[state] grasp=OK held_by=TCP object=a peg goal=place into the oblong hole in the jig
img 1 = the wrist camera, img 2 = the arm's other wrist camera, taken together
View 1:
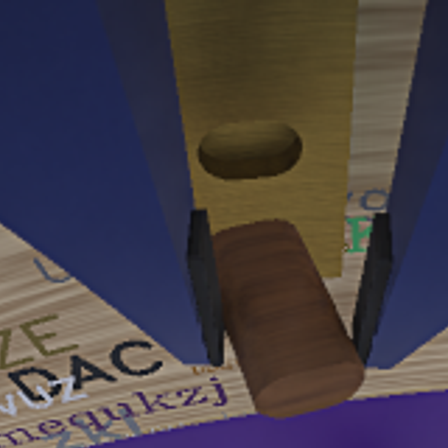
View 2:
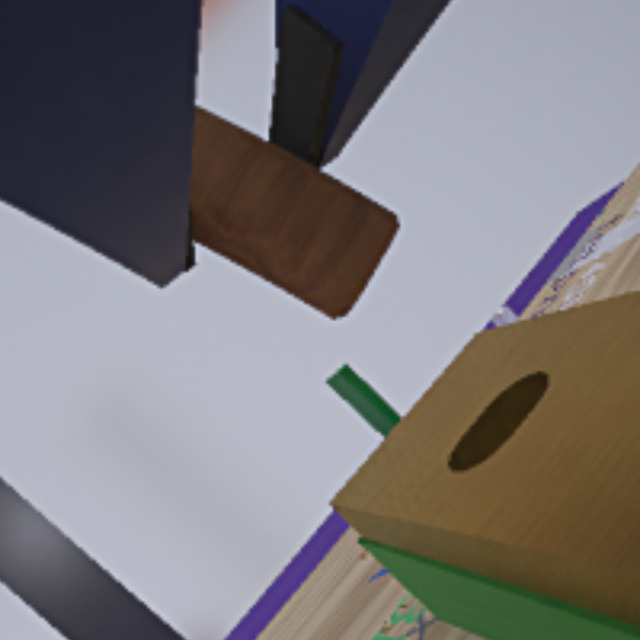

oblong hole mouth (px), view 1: (250,151)
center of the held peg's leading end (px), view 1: (246,242)
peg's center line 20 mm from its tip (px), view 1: (284,327)
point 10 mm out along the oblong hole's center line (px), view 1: (254,177)
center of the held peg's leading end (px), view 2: (372,270)
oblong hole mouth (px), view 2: (498,420)
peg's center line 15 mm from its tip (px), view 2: (276,215)
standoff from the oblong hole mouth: 26.8 mm
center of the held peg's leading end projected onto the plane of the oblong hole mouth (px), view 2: (500,407)
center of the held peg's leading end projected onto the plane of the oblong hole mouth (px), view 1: (236,162)
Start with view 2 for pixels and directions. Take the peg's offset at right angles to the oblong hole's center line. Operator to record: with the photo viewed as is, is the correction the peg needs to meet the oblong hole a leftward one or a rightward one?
Leftward
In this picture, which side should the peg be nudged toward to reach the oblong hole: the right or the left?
It should be nudged toward the left.
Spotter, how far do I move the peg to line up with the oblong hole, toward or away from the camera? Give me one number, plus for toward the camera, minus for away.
+3.5 mm
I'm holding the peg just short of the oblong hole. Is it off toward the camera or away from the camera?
It's off away from the camera.
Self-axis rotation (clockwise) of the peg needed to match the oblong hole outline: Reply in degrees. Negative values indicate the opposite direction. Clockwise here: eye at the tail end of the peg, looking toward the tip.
-2
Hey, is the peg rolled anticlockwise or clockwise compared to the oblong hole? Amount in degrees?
2° clockwise
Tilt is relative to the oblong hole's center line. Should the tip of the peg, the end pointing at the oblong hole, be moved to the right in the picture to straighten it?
No
